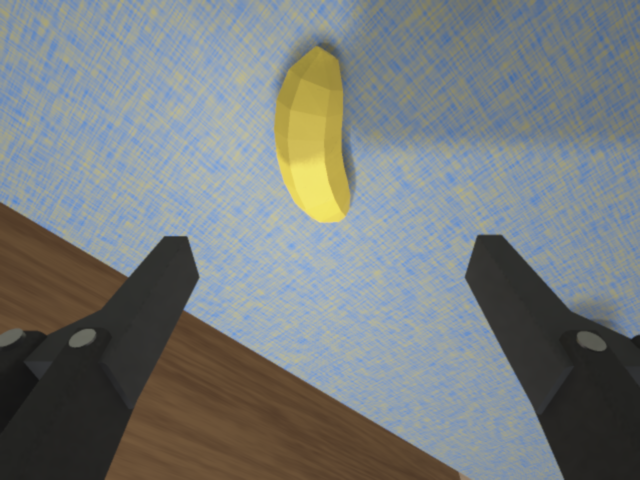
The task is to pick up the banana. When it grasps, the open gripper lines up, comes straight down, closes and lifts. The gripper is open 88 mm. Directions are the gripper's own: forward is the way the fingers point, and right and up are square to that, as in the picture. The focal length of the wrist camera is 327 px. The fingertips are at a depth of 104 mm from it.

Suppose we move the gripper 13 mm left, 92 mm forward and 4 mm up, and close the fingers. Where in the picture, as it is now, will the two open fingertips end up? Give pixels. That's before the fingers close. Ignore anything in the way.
[226, 150] and [387, 148]

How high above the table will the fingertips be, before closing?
12 mm

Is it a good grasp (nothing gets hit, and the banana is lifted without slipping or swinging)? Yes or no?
Yes

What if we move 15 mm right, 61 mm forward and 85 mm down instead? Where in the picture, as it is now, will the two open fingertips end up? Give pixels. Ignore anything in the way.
[283, 307] and [426, 307]

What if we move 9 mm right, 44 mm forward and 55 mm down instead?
[264, 289] and [432, 289]

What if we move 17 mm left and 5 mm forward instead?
[150, 247] and [414, 247]

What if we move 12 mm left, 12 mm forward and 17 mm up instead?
[157, 192] and [430, 189]
